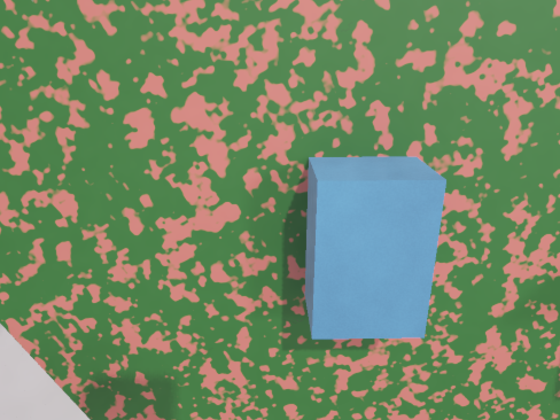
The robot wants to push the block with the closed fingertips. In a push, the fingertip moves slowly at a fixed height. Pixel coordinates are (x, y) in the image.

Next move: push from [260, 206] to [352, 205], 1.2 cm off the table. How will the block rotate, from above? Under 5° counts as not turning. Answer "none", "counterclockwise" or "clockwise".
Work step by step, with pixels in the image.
In the image, it goes mostly right.
The center of mass is at [365, 245]. Projected to the push's height, it's at [362, 239].
The push's line passes above the center of mass.
Pushing right, above the center of mass, turns it clockwise.
Answer: clockwise
